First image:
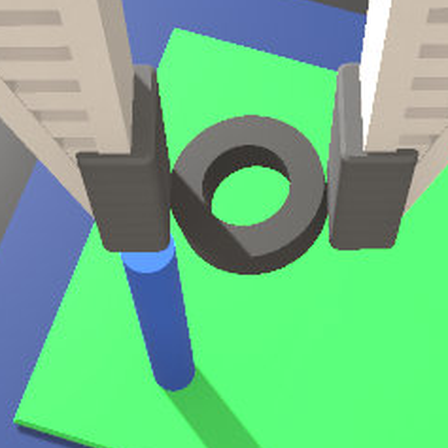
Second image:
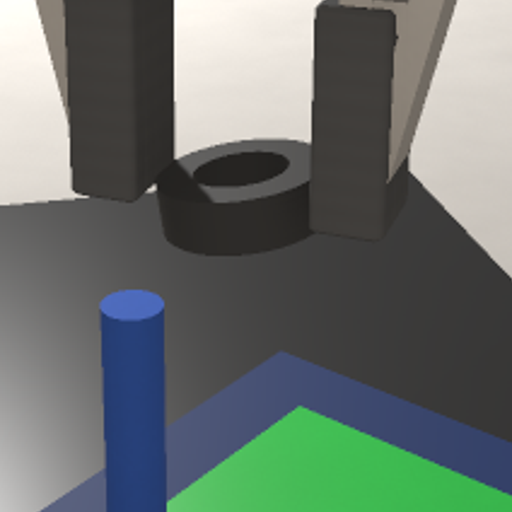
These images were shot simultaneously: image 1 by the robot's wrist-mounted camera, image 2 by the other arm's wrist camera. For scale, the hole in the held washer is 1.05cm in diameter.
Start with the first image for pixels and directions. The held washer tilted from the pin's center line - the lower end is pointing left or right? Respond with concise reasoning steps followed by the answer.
Lower end at (253, 205)
10 mm back along its center line: (240, 170)
If it were straight, that would be at (253, 169)
The difference has a component of 13.1 px left
At about 8.65 px/mm, that's 13.1 / 8.65 = 1.5 mm
Its top leans asin(1.5 / 10) = 9° that way, so its lower end points right
Answer: right
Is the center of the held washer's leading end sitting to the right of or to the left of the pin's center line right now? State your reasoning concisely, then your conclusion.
Lower end at (253, 205), pin at (147, 247)
Gap along the axis ≈ 13.0 mm
Pushed straight on, it lands at (254, 246)
Its miss has a component of 106.5 px right
Scale that way ≈ 7.56 px/mm
Offset = 106.5 / 7.56 = 14.1 mm
Answer: right
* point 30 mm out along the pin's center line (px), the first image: (124, 141)
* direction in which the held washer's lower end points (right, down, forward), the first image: [0.13, 0.40, 0.90]
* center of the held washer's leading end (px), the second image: (248, 221)
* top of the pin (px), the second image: (132, 304)
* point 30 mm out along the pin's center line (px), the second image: (126, 57)
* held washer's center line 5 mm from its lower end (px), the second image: (242, 178)
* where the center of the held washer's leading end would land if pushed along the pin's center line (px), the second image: (247, 326)
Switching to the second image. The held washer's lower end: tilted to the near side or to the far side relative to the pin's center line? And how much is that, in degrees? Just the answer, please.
near side, 3°
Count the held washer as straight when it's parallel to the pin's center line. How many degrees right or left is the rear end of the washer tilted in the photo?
8° left.
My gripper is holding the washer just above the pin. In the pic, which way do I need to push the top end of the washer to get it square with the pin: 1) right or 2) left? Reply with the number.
1
